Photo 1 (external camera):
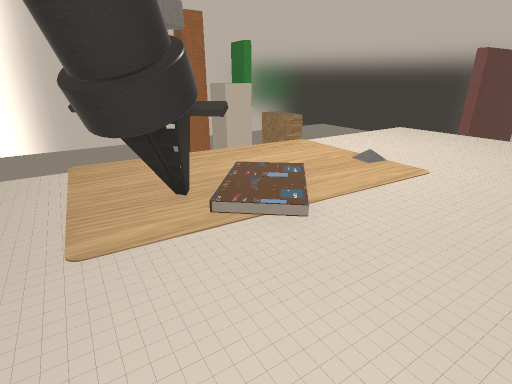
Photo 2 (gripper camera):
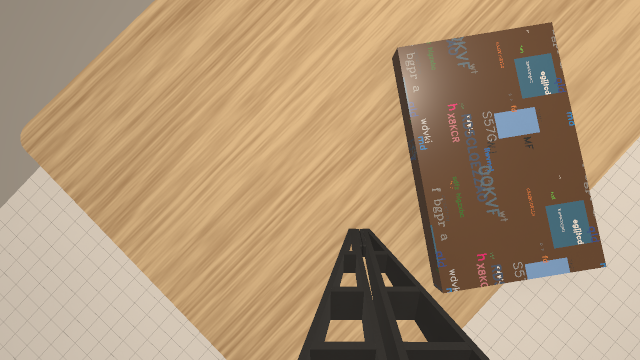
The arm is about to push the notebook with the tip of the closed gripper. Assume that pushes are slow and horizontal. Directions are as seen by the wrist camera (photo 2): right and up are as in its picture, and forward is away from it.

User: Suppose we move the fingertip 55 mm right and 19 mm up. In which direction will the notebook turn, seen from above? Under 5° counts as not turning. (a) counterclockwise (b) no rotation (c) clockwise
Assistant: a

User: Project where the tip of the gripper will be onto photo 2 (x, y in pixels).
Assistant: [460, 198]

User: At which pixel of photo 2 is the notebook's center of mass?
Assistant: [492, 155]

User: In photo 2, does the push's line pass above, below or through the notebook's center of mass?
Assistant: Below it
